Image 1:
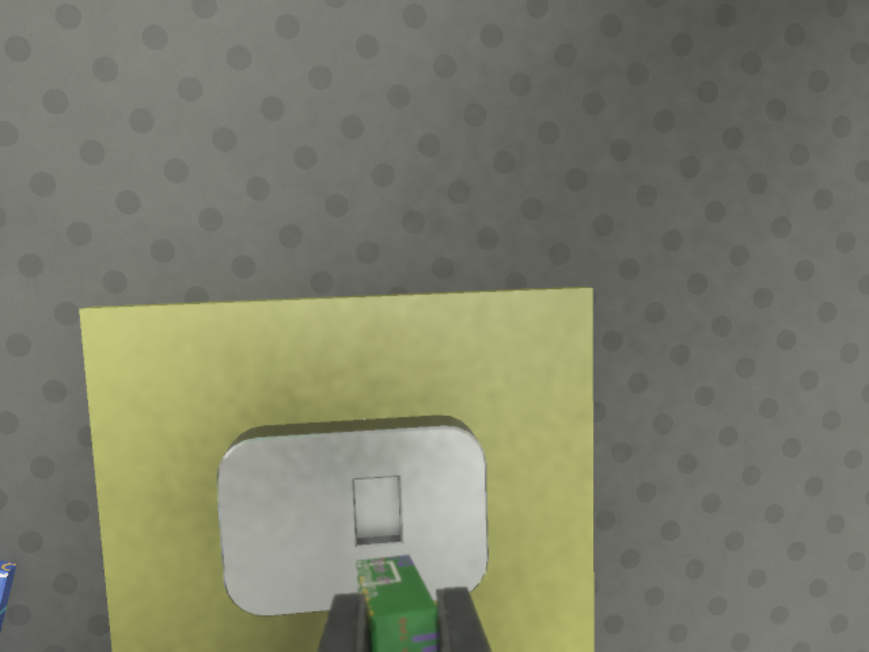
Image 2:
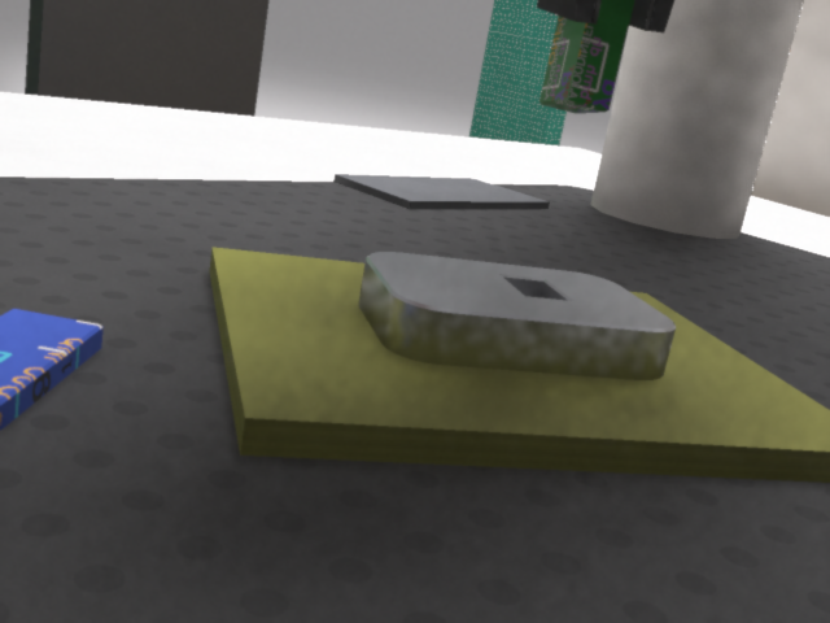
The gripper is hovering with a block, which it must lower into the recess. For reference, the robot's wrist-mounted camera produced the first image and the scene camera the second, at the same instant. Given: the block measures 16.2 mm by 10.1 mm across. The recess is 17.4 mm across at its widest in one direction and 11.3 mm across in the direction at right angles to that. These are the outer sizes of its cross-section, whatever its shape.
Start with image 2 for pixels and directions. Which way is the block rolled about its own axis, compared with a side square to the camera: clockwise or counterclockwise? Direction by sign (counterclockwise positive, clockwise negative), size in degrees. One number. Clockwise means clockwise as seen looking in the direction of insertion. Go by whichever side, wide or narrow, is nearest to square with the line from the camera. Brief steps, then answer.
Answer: Across its leading end, its midline runs from (554, 103) to (589, 113)
Square to the camera, that would run from (553, 104) to (591, 112)
So it's rolled about 24° counterclockwise
So: 24

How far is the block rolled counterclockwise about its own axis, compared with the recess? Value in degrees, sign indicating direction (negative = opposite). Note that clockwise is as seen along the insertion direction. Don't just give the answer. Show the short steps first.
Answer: Across its leading end, its midline runs from (554, 103) to (589, 113)
Matched to the recess, that would run from (554, 103) to (589, 113)
So it's rolled about 0°
So: 0

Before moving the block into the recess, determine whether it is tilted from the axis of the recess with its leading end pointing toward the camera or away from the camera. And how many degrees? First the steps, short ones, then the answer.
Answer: If it were straight, the block would be seen about 87° from end-on
It's seen about 97° from end-on
Its back end leans 97 - 87 = 10° away from the camera, so its leading end points toward the camera
So: 10° toward
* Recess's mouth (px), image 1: (378, 511)
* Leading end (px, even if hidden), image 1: (384, 599)
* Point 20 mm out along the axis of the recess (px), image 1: (381, 546)
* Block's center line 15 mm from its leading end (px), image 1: (395, 632)
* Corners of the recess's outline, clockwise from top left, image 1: (354, 480), (399, 477), (401, 542), (357, 546)
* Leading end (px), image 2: (572, 108)
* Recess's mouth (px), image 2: (535, 287)
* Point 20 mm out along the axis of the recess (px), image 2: (553, 205)
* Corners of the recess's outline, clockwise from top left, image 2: (501, 274), (544, 279), (571, 300), (526, 295)
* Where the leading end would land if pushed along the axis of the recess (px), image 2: (534, 287)
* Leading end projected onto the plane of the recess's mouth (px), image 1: (376, 512)

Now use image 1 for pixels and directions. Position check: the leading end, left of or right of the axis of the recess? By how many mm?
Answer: 0.4 mm left
